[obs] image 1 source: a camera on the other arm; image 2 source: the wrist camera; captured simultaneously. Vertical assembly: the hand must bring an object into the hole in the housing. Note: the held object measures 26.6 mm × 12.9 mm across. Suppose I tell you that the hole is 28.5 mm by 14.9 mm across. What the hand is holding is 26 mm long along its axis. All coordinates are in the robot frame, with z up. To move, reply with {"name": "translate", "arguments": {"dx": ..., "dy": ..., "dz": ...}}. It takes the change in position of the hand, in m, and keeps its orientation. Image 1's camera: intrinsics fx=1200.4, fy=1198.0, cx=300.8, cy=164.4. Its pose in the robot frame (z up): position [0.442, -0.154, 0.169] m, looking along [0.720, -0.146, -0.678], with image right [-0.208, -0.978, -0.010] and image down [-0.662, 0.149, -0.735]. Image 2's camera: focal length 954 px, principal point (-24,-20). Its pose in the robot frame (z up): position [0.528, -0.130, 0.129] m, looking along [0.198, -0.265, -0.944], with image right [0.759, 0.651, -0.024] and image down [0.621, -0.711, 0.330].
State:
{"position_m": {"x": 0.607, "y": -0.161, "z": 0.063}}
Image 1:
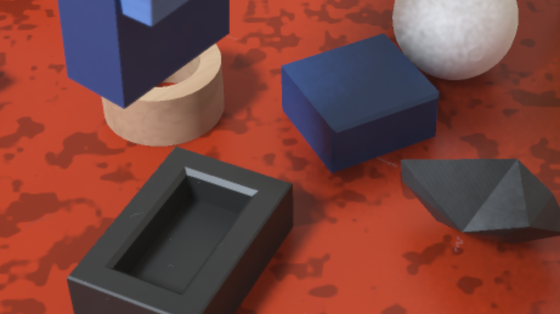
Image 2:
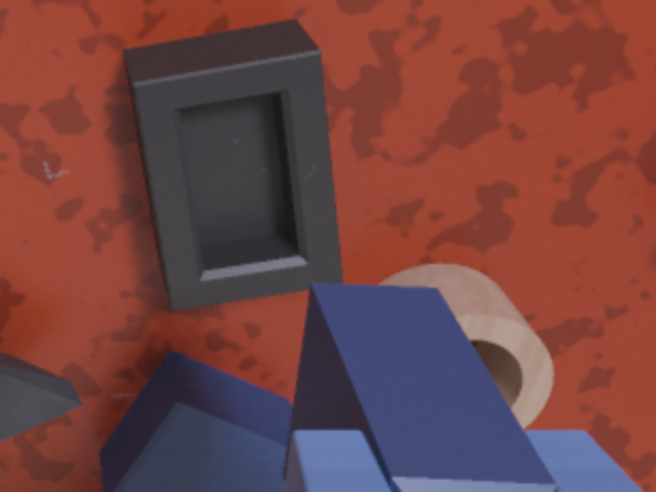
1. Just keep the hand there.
{"name": "translate", "arguments": {"dx": 0.000, "dy": 0.000, "dz": 0.000}}
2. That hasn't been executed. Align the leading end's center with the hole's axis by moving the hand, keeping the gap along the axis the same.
{"name": "translate", "arguments": {"dx": -0.001, "dy": -0.002, "dz": 0.000}}
